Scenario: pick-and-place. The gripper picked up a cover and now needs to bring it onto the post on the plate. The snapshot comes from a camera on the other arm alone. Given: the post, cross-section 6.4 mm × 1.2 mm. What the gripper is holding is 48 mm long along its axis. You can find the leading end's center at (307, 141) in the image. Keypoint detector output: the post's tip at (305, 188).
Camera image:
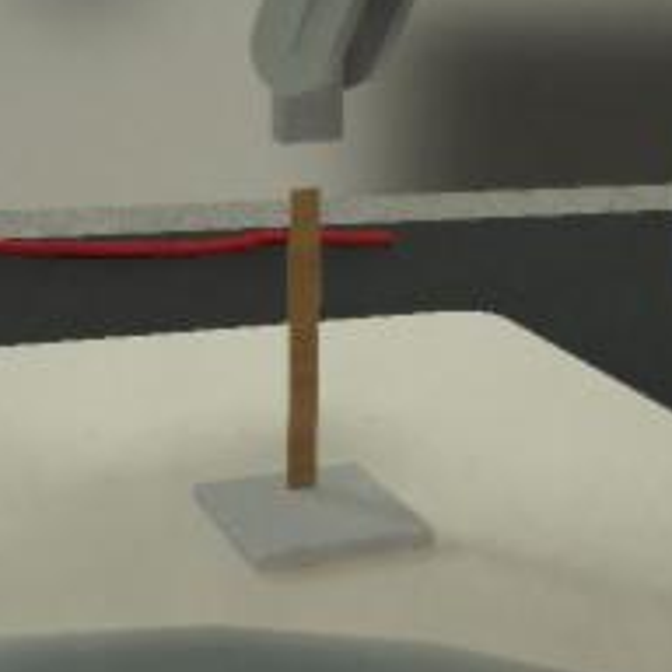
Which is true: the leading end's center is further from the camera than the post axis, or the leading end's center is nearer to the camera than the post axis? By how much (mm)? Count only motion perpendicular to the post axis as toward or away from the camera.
Unclear from this view: probably between 11.0 mm nearer and 5.0 mm further. I'd look again from closer, or from another side.
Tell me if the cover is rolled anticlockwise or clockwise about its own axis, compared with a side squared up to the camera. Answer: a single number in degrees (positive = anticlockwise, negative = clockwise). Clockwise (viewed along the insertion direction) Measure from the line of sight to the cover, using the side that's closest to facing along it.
22
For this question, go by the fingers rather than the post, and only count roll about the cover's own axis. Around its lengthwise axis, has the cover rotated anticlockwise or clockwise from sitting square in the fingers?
Clockwise
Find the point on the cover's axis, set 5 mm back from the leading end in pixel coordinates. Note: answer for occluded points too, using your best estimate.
(307, 115)
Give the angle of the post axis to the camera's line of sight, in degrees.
80
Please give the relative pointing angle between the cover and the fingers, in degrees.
24
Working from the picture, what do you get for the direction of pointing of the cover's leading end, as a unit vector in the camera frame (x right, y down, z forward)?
[0.00, 0.98, 0.22]
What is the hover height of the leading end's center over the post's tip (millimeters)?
9.3
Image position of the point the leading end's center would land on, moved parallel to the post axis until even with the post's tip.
(306, 188)
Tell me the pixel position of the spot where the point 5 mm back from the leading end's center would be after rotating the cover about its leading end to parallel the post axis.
(307, 115)
